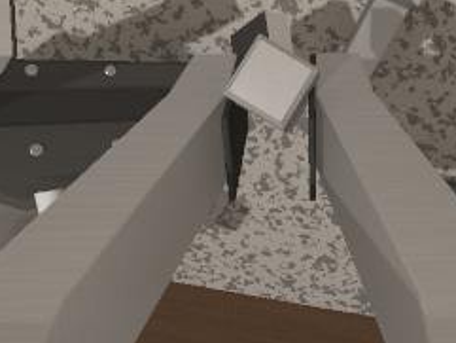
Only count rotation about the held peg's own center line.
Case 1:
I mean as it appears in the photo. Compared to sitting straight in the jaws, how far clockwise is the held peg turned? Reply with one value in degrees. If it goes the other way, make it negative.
31

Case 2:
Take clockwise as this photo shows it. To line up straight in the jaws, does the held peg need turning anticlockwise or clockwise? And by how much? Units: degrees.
31° anticlockwise

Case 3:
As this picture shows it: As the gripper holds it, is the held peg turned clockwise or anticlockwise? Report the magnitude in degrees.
31° clockwise

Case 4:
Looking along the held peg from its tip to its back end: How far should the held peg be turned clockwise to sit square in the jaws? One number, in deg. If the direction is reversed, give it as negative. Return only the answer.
31

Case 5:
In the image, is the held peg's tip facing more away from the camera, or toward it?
away
